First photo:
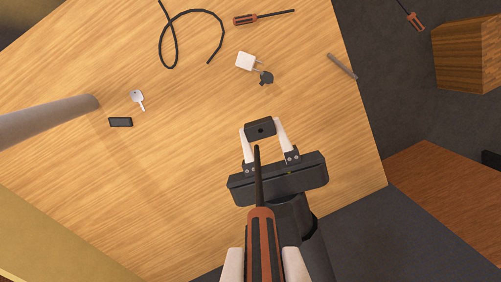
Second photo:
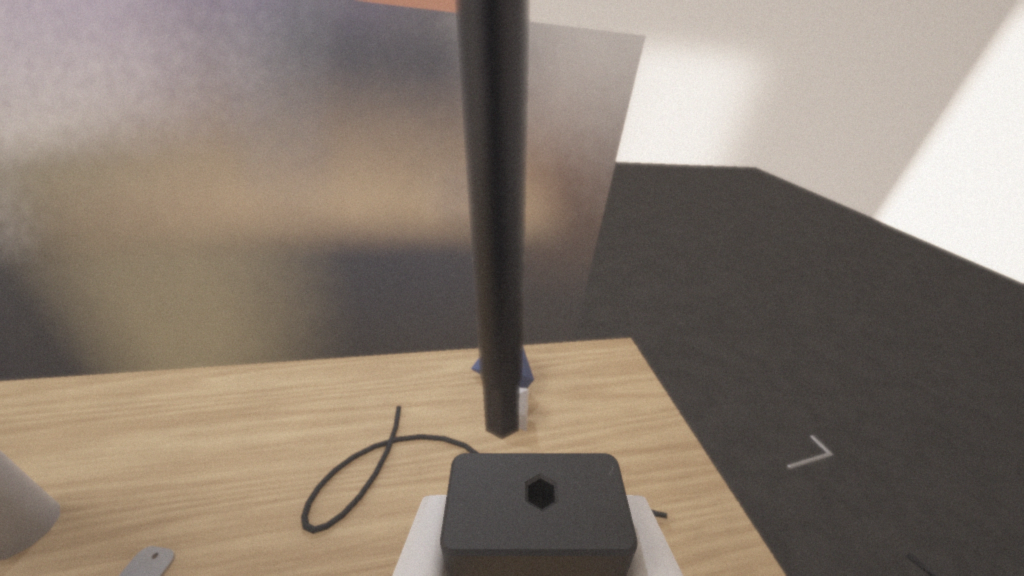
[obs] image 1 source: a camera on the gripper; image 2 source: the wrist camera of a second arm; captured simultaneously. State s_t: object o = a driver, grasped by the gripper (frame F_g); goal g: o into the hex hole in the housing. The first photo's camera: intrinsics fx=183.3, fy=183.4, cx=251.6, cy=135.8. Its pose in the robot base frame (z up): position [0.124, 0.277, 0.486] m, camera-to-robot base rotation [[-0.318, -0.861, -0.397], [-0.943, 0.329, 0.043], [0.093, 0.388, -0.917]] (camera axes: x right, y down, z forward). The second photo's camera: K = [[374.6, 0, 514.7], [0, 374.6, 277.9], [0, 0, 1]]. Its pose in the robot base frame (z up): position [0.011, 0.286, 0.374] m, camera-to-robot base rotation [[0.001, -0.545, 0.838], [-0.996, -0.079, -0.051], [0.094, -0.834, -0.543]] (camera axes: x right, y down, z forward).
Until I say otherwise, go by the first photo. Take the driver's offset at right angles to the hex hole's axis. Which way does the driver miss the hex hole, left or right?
left

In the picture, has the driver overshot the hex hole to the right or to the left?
It has overshot to the left.

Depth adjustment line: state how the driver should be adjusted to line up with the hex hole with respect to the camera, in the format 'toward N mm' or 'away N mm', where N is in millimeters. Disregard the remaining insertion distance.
toward 5 mm

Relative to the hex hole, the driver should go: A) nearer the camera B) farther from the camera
A

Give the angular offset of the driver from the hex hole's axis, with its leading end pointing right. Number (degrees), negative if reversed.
0
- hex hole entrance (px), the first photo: x=260, y=131
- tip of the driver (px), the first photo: x=256, y=146
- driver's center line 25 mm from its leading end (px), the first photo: x=257, y=160
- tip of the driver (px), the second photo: x=502, y=424
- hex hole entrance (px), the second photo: x=541, y=491
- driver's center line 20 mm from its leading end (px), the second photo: x=499, y=311
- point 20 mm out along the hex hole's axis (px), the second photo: x=546, y=423
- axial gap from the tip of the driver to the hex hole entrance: 25 mm
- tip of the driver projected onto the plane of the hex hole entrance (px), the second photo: x=505, y=513
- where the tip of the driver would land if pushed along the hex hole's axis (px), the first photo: x=256, y=135

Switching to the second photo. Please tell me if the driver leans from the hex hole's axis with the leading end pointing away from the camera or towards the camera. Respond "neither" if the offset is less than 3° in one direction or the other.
neither
